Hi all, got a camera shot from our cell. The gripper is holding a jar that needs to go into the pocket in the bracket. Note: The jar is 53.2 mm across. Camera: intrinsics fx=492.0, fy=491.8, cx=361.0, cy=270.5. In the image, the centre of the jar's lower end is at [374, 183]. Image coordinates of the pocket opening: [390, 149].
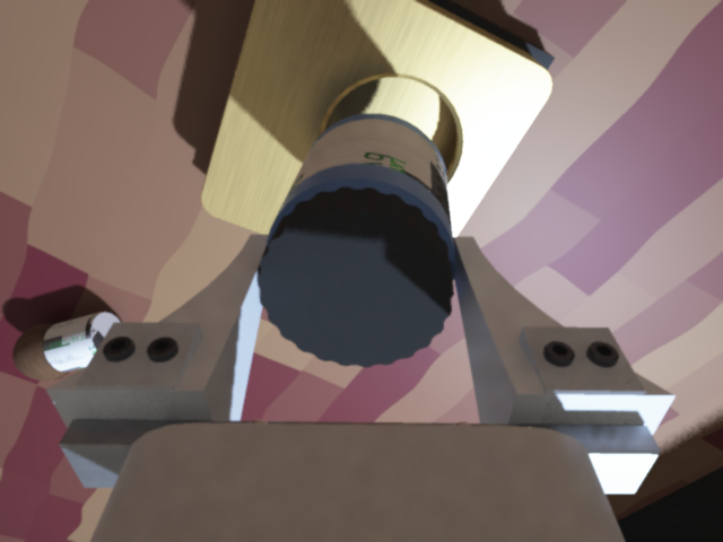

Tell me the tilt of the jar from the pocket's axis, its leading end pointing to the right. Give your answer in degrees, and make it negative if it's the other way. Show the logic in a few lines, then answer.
Leading end at [374, 183]
50 mm back along its center line: [361, 255]
If it were straight, that would be at [376, 259]
The difference has a component of 15.1 px to the left
At about 3.44 px/mm, that's 15.1 / 3.44 = 4.4 mm
Its back end leans asin(4.4 / 50) = 5° that way, so its leading end points to the right
Answer: 5
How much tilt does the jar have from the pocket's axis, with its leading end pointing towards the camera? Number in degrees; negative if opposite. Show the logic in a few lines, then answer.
If it were straight, the jar would be seen about 26° from end-on
It's seen about 25° from end-on
Its back end leans 26 - 25 = 1° nearer to the camera, so its leading end points further from the camera
Answer: -1
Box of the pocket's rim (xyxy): [322, 78, 458, 209]
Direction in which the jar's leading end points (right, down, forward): [0.10, -0.56, 0.82]
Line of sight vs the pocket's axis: 22°
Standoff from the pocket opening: 27.2 mm
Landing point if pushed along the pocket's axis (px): [373, 154]
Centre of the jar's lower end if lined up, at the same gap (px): [393, 177]
